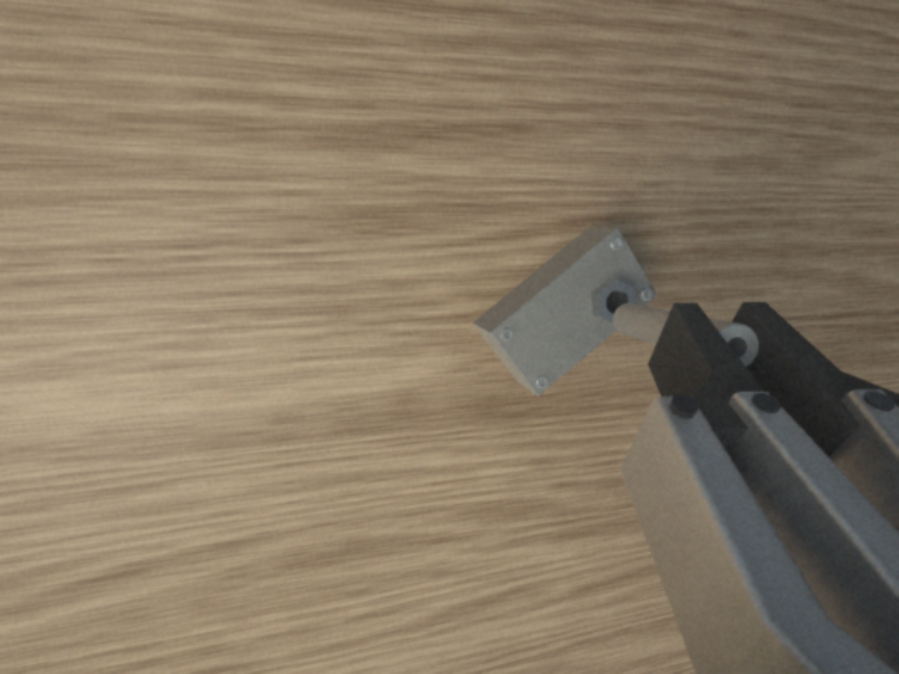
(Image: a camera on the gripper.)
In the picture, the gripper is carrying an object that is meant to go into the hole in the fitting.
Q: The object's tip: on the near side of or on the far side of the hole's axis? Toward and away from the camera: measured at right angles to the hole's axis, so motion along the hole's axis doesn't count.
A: near side

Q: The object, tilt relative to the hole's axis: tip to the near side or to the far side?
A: far side

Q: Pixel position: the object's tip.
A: (628, 318)

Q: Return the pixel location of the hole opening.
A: (617, 302)

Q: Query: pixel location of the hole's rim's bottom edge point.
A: (613, 314)

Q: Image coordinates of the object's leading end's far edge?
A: (642, 321)

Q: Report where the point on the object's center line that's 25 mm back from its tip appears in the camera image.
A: (663, 328)

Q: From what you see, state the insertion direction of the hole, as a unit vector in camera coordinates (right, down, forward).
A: [-0.23, -0.19, 0.95]

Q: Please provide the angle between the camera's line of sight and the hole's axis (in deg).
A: 35

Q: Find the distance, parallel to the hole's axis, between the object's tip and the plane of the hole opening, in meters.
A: 0.043 m

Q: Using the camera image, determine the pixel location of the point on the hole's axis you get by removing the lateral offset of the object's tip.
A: (684, 315)

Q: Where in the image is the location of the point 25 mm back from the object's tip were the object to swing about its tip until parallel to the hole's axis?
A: (677, 330)

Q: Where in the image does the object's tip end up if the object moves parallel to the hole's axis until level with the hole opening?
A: (570, 304)
